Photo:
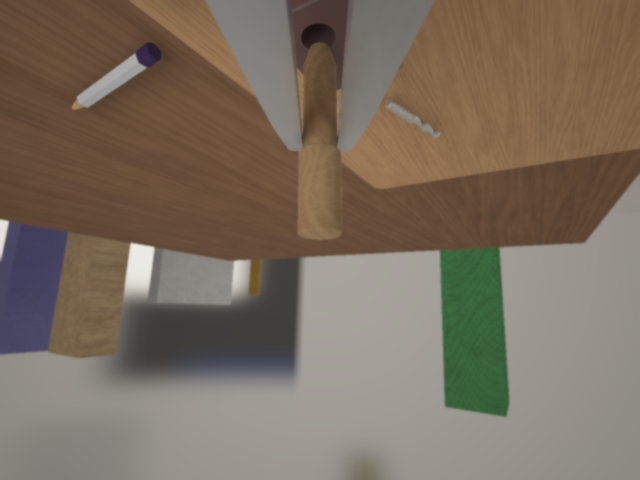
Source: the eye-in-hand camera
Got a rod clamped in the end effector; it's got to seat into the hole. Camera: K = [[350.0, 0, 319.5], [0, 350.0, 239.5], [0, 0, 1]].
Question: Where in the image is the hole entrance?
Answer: [318, 37]
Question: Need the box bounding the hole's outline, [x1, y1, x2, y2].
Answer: [300, 23, 335, 50]
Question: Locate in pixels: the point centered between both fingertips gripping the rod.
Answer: [320, 146]
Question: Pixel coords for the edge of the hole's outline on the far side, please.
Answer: [318, 50]
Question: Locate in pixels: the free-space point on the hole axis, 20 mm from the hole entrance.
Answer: [320, 84]
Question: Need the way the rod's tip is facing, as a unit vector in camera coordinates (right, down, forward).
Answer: [0.00, -0.97, 0.22]
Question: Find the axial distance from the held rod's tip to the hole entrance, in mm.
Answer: 1.3
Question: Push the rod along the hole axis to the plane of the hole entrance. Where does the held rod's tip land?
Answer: [319, 47]
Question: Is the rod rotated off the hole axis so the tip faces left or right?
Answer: Right
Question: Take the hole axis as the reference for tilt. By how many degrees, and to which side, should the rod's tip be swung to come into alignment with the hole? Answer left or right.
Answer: 2 degrees, left
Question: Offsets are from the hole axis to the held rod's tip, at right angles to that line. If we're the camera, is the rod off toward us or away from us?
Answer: away from us
